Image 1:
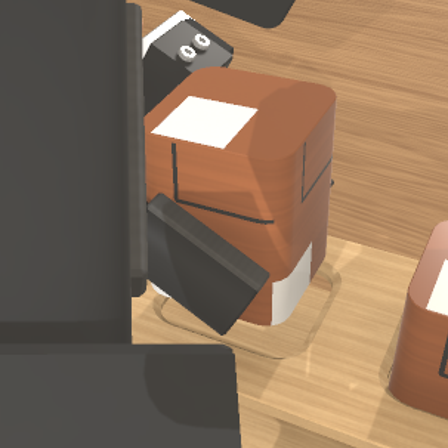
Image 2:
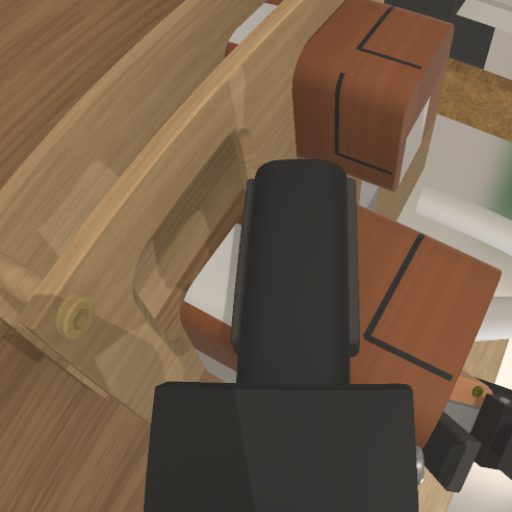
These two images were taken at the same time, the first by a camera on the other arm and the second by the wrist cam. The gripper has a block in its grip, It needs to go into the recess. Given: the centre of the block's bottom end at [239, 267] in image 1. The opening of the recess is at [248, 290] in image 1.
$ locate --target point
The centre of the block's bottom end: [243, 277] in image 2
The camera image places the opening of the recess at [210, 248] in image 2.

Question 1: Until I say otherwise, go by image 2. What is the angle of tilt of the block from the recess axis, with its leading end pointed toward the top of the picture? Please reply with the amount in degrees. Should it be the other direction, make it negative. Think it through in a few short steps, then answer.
Leading end at [243, 277]
30 mm back along its center line: [381, 346]
If it were straight, that would be at [385, 339]
The difference has a component of 7.6 px toward the bottom of the picture
At about 5.42 px/mm, that's 7.6 / 5.42 = 1.4 mm
Its rear end leans asin(1.4 / 30) = 3° that way, so its leading end points toward the top of the picture
So: 3

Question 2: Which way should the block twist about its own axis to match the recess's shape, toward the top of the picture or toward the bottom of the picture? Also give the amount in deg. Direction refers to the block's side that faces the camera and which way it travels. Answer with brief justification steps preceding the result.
Across its leading end, its midline runs from [194, 349] to [288, 214]
Matched to the recess, that would run from [195, 350] to [288, 212]
So it's rolled about 1° toward the top of the picture
So: 1 deg down

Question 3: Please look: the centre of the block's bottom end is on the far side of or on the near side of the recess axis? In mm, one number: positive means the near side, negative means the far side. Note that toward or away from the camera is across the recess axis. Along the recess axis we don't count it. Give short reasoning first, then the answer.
Image 2: leading end at [243, 277], recess at [210, 248]
Image 1: leading end at [239, 267], recess at [248, 290]
Let g be the gap along the axis, d the offset away from image 2's camera, and s the offset downward in image 2
s ≈ 2.6 mm
In image 2 it looks 8.3 mm out along the axis: 0.91 g + 0.42 d - 0.01 s = 8.3
In image 1 it looks 5.5 mm out along the axis: 0.76 g - 0.64 d - 0.04 s = 5.5
Solving: g = 8.5 mm, d = 1.4 mm
So: -1.4

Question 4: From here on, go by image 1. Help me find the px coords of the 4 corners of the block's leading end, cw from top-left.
[205, 212], [332, 245], [280, 333], [142, 289]

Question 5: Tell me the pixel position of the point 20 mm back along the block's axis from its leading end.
[239, 199]

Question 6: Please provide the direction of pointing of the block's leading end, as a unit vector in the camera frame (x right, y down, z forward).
[0.07, 0.83, 0.55]

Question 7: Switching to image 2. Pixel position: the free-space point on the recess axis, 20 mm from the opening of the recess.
[299, 286]

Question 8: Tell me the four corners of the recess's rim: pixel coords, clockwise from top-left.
[244, 124], [263, 229], [185, 356], [130, 277]

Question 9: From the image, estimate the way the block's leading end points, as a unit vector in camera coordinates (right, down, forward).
[-0.89, -0.43, 0.17]

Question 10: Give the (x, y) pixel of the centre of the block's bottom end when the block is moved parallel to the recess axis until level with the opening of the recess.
[207, 261]

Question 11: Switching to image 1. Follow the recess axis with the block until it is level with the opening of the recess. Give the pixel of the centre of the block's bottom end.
[237, 294]

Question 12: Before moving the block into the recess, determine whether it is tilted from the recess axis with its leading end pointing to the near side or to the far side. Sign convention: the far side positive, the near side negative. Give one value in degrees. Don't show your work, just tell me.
0
